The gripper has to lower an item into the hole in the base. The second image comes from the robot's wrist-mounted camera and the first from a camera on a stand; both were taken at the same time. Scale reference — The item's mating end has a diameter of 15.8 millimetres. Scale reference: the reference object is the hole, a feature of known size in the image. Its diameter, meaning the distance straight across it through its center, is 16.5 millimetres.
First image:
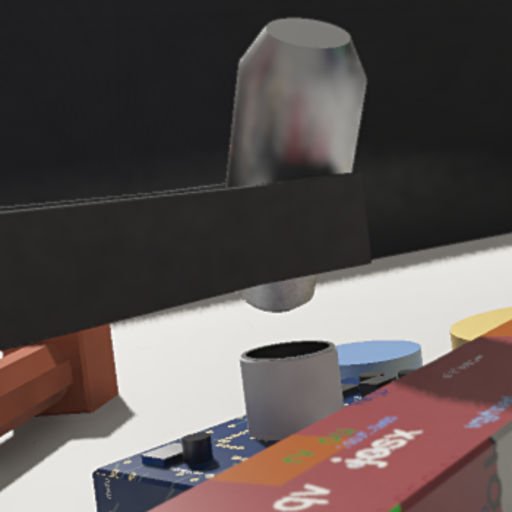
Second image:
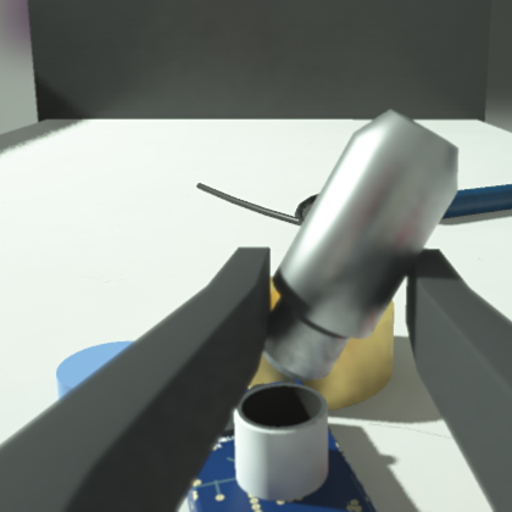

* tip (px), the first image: [271, 296]
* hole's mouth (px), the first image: [287, 350]
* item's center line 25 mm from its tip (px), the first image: [287, 179]
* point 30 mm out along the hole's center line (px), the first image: [269, 195]
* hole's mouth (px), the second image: [281, 405]
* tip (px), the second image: [288, 362]
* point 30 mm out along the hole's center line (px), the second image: [280, 265]
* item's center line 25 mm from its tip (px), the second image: [350, 255]
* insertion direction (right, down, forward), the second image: [-0.01, 0.98, 0.21]
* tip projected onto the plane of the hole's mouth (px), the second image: [288, 413]
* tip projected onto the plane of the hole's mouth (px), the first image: [278, 353]
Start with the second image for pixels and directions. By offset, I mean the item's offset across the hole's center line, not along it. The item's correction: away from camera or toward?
Away from the camera.
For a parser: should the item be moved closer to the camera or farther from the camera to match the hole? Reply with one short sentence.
It should be moved farther from the camera.
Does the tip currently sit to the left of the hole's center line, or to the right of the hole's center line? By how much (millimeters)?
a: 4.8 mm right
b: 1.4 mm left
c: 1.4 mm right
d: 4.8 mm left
c
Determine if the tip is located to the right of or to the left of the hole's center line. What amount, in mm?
1.4 mm right
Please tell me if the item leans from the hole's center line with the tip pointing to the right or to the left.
left
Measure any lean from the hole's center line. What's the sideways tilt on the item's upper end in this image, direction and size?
Right, 28°
